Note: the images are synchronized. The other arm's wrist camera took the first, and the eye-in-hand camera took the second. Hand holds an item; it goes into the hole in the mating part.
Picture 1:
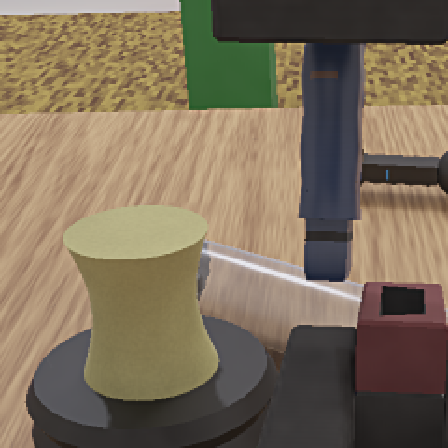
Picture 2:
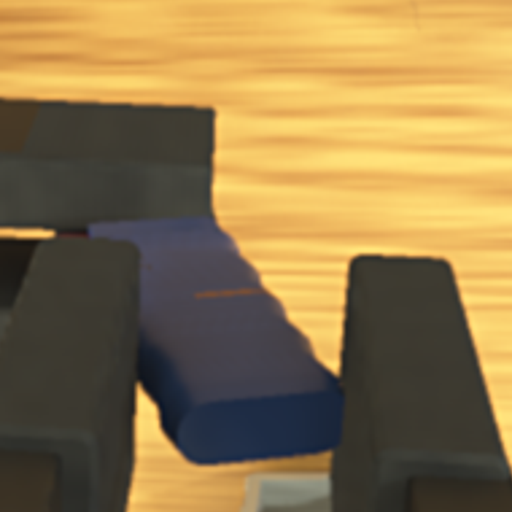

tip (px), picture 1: (329, 278)
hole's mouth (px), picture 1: (402, 300)
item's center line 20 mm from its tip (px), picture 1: (334, 95)
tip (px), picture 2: (147, 237)
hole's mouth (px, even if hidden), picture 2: (140, 301)
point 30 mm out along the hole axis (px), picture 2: (160, 445)
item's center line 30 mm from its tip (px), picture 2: (230, 372)
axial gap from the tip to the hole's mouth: 2.1 mm
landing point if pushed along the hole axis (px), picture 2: (146, 229)
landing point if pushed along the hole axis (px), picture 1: (328, 297)

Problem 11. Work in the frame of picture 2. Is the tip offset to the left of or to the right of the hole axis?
right

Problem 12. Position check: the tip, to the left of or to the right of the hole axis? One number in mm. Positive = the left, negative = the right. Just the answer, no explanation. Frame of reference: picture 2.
-1.7

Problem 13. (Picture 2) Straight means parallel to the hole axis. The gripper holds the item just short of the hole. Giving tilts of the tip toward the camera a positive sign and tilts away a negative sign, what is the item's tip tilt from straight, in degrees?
+1.8°

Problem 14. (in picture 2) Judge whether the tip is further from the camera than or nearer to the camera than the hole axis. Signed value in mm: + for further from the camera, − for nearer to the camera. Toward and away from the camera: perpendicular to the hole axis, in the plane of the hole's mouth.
-8.1

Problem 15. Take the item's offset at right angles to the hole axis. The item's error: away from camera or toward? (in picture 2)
Toward the camera.

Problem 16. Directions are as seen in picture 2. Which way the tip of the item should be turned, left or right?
It should be turned to the right.
